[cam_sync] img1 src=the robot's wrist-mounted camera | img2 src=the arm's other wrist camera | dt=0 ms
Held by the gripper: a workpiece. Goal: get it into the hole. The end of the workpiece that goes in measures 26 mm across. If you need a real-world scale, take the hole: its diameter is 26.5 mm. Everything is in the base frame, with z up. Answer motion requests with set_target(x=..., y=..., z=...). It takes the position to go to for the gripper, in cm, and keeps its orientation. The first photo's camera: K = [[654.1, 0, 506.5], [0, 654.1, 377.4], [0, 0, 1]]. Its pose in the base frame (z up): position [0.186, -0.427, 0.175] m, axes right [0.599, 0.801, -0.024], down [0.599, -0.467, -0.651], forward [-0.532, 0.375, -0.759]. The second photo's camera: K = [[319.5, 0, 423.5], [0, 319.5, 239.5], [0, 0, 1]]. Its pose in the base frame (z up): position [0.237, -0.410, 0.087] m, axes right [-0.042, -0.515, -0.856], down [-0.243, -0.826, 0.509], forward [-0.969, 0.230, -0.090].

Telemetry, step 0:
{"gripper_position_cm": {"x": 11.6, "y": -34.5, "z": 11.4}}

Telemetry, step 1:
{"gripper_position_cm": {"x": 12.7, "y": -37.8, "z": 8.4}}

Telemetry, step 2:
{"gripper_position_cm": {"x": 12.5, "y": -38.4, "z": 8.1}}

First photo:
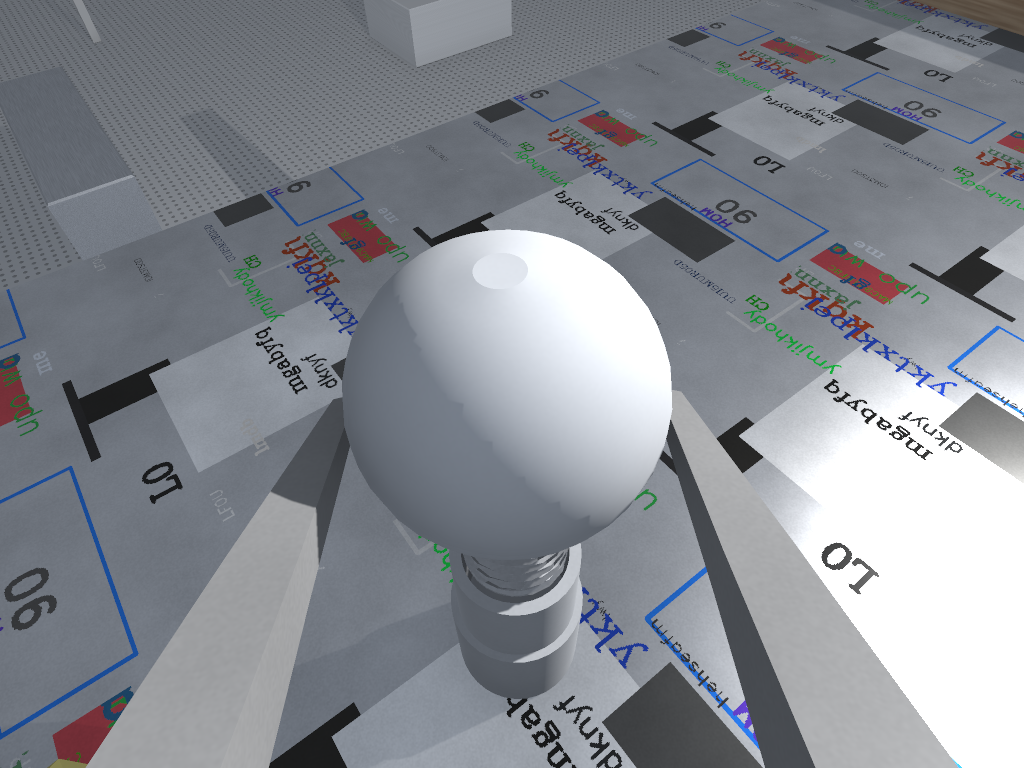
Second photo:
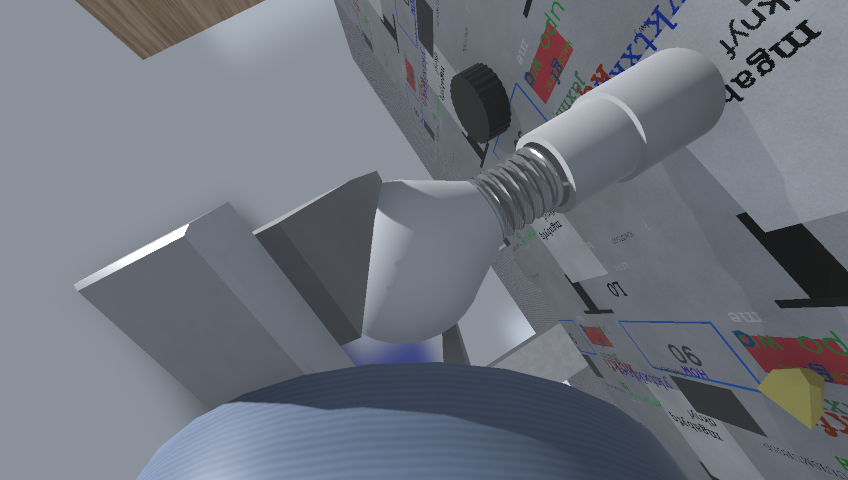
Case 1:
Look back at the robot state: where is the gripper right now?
{"x": 12.5, "y": -38.4, "z": 8.1}
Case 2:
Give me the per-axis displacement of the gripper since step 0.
{"x": 0.9, "y": -3.9, "z": -3.3}
